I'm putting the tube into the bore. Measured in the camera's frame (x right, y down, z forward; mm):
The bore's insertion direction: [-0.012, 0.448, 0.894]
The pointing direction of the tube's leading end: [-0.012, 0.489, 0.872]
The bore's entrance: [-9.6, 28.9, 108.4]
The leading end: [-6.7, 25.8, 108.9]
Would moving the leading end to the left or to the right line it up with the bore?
Left
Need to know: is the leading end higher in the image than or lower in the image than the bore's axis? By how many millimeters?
3.0 mm higher
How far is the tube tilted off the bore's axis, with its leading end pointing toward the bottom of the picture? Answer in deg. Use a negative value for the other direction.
3
